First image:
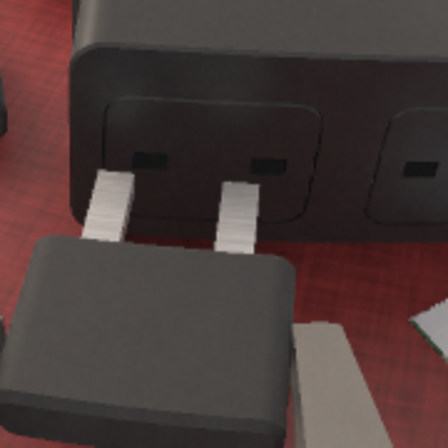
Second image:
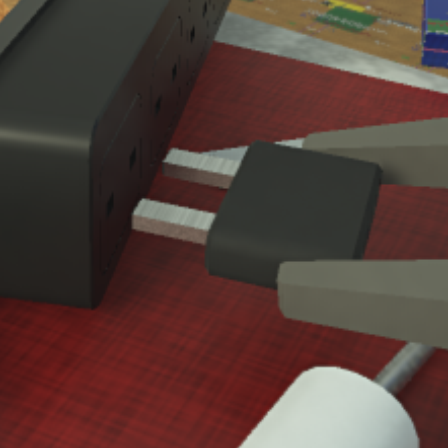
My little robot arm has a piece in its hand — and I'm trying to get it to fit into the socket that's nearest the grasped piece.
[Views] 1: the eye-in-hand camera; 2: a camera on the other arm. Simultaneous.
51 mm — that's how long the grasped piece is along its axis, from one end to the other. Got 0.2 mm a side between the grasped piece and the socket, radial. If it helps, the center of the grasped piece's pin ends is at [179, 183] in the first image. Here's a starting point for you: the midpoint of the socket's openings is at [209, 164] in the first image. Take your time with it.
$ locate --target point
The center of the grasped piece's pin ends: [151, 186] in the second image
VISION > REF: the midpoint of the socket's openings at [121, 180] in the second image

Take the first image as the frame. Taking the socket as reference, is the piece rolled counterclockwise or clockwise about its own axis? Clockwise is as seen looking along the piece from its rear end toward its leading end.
Counterclockwise
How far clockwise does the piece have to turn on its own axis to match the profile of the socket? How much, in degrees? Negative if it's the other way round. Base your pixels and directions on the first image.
+3
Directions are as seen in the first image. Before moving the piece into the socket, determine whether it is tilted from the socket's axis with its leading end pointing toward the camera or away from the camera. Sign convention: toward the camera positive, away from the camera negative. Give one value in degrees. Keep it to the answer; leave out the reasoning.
+1
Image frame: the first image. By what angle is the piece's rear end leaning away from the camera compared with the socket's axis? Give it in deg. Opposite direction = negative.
+1
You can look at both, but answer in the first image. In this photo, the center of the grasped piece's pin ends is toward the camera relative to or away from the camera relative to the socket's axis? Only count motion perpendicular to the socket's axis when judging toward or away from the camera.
Toward
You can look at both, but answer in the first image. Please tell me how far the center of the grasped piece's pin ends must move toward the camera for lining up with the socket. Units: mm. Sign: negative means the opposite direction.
-3.5
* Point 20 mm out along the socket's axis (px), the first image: [210, 245]
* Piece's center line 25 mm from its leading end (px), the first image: [159, 295]
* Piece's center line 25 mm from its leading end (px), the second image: [255, 207]
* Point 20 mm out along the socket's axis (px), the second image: [203, 191]
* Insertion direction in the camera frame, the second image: [-0.99, -0.12, 0.10]
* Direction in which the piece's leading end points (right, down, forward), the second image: [-0.97, -0.18, 0.17]
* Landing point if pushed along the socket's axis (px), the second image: [116, 181]
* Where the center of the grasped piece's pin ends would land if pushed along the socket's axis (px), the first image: [179, 151]
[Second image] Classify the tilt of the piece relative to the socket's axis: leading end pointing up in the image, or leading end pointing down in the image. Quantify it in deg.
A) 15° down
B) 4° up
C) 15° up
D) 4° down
B
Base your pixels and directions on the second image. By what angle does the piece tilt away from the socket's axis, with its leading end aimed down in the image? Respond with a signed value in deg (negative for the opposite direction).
-4
